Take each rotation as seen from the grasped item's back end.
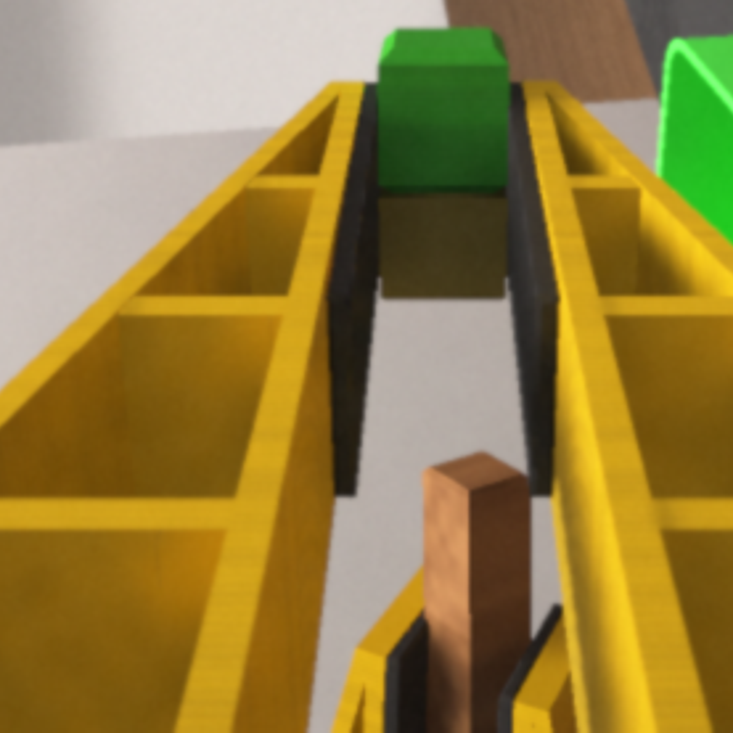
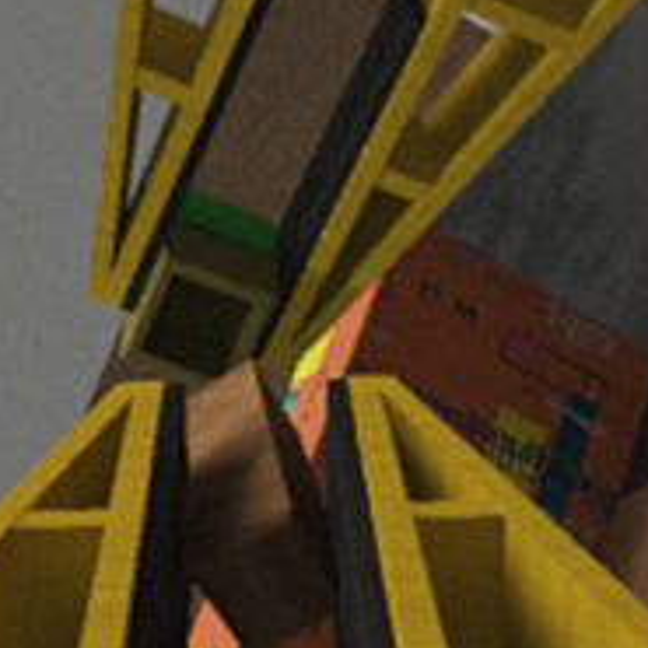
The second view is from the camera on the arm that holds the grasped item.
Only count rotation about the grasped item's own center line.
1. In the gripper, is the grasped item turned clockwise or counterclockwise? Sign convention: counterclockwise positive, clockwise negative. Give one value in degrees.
31
